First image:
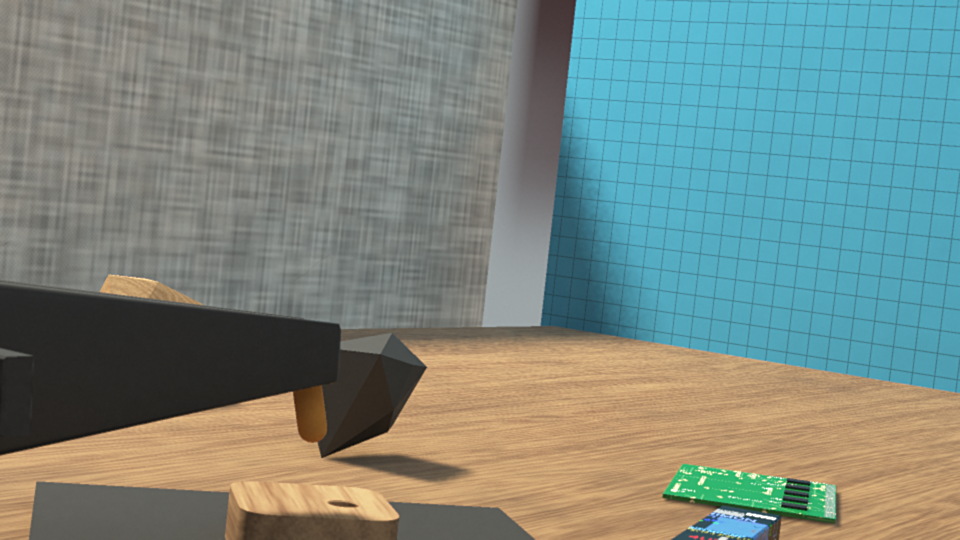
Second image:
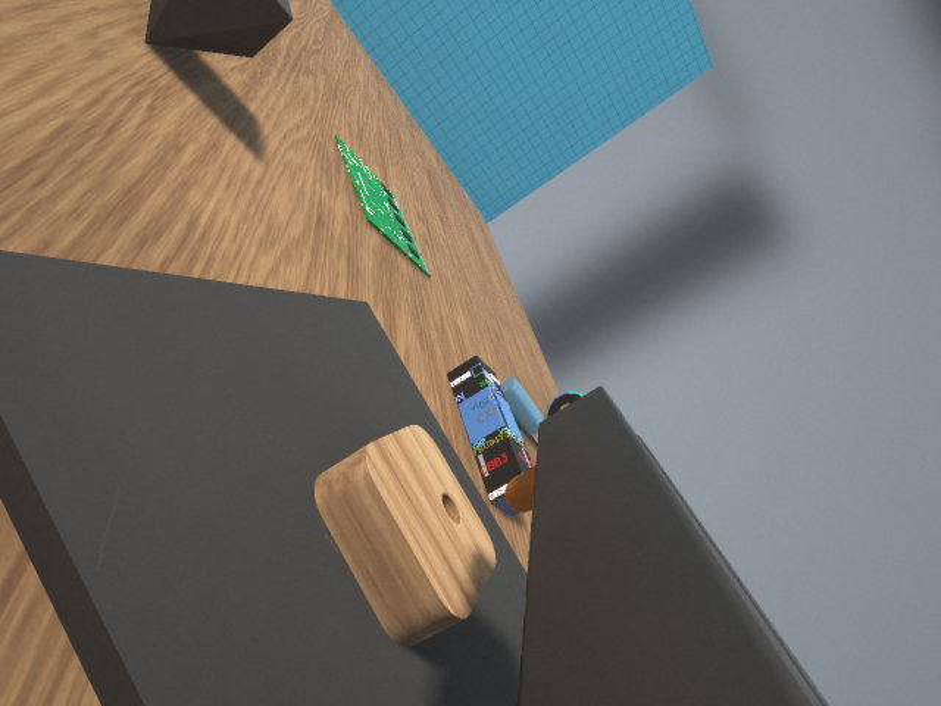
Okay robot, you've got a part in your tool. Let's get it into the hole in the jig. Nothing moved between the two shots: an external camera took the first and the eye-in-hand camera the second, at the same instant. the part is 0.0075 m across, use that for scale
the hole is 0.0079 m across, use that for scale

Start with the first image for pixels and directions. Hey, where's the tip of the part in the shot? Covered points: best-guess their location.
[314, 442]

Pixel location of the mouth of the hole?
[343, 503]

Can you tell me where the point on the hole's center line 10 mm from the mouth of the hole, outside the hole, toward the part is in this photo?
[347, 465]

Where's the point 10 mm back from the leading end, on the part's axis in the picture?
[309, 403]

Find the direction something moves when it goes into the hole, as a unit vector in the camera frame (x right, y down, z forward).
[-0.11, 0.99, 0.05]

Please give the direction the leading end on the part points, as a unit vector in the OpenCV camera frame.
[0.13, 0.99, 0.04]

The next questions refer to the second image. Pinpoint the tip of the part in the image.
[509, 502]

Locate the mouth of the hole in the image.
[452, 508]

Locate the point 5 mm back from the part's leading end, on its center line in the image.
[526, 491]

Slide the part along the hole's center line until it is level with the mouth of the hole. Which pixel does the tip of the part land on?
[448, 536]

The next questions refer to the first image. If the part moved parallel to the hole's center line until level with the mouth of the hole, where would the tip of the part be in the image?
[307, 504]

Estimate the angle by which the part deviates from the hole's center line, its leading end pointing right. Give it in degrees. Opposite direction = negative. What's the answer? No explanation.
13

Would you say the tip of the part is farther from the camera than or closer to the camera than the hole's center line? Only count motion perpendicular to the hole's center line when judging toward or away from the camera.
Closer

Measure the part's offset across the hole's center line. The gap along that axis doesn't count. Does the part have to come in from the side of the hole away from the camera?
No

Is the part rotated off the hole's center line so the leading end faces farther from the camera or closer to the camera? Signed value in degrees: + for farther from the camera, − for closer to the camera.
-1

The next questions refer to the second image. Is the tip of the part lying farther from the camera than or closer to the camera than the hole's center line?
Closer
